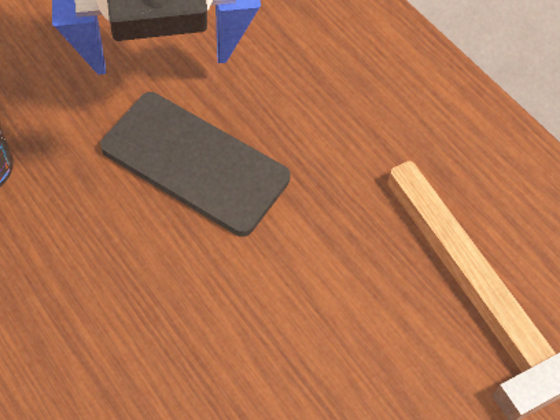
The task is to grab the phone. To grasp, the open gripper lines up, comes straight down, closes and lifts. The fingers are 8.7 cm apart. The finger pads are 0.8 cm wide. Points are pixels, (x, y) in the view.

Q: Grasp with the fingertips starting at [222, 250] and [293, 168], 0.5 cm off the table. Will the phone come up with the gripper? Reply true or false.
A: true
